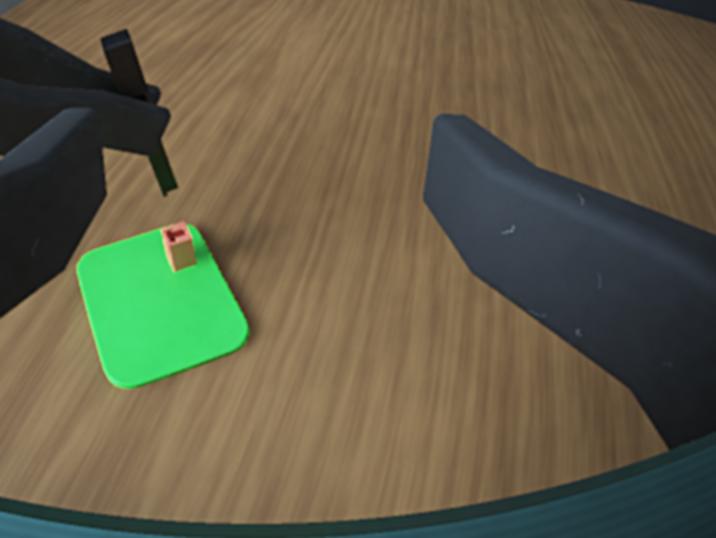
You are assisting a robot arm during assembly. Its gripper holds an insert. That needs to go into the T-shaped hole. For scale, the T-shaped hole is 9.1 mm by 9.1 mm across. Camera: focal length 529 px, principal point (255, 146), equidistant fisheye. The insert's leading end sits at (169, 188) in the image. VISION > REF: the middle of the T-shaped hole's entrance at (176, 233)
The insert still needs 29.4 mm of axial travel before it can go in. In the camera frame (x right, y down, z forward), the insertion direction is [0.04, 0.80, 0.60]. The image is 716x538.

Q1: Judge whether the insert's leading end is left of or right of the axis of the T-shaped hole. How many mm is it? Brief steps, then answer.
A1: Bottom at (169, 188), T-shaped hole at (176, 233)
Gap along the axis ≈ 29.4 mm
Pushed straight in, it lands at (178, 232)
Its miss has a component of 2.4 px right
Scale that way ≈ 2.0 px/mm
Offset = 2.4 / 2.0 = 1.2 mm
Answer: 1.2 mm right
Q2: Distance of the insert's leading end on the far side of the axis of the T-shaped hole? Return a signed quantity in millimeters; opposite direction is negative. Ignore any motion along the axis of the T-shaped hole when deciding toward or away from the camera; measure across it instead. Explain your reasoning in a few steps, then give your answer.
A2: Bottom at (169, 188), T-shaped hole at (176, 233)
Gap along the axis ≈ 29.4 mm
Pushed straight in, it lands at (178, 232)
Its miss has a component of 0.4 px away from the camera
Scale that way ≈ 1.43 px/mm
Offset = 0.4 / 1.43 = 0.3 mm
Answer: 0.3
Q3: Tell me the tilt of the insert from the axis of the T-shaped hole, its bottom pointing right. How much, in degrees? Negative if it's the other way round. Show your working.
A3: Bottom at (169, 188)
50 mm back along its center line: (137, 102)
If it were straight, that would be at (153, 96)
The difference has a component of 16.2 px left
At about 2.46 px/mm, that's 16.2 / 2.46 = 6.6 mm
Its tail end leans asin(6.6 / 50) = 8° that way, so its bottom points right
Answer: 8
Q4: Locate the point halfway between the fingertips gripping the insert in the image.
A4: (154, 120)
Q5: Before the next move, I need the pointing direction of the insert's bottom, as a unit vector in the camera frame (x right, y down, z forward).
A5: [0.16, 0.75, 0.65]
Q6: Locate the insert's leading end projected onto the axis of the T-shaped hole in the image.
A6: (167, 189)
